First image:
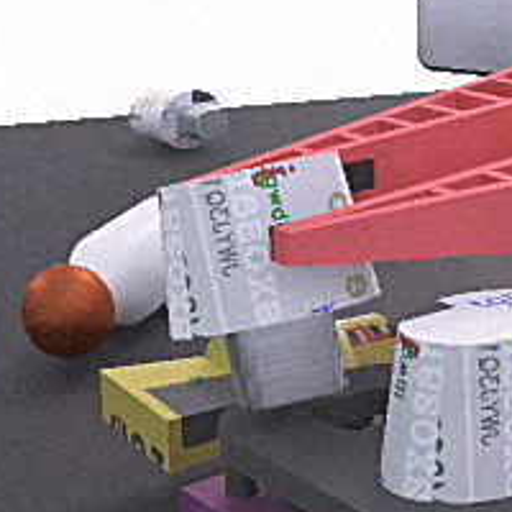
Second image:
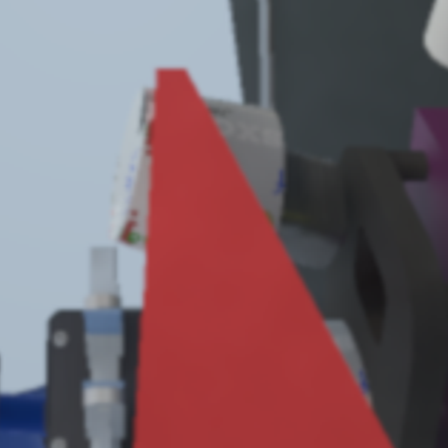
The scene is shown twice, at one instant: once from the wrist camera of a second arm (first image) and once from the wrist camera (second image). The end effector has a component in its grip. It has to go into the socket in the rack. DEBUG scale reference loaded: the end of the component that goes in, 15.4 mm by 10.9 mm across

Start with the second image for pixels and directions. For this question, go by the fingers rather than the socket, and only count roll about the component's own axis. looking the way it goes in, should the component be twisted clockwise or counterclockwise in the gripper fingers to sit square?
counterclockwise

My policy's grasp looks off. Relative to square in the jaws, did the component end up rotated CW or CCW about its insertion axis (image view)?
CW

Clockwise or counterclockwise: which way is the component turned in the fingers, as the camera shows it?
clockwise

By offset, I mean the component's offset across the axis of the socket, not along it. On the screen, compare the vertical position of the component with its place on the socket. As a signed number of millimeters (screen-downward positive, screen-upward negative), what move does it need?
+10 mm

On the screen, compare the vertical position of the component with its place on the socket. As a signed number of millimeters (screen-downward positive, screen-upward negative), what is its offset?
-10 mm

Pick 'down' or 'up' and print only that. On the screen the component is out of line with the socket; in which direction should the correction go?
down

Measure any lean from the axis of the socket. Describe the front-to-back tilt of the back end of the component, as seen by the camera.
Leaning toward the camera

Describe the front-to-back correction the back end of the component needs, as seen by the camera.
Leaning away from the camera

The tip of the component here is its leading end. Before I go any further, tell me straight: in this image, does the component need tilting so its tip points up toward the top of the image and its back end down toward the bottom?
Yes

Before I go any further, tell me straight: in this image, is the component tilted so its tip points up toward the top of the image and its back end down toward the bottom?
No

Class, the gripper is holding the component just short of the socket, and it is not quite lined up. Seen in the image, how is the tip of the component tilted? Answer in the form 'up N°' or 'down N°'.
down 14°

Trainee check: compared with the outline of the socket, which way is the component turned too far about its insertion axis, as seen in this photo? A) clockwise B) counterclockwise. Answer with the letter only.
A

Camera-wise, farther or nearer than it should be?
Farther

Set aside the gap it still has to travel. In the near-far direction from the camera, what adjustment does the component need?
Move it nearer the camera.
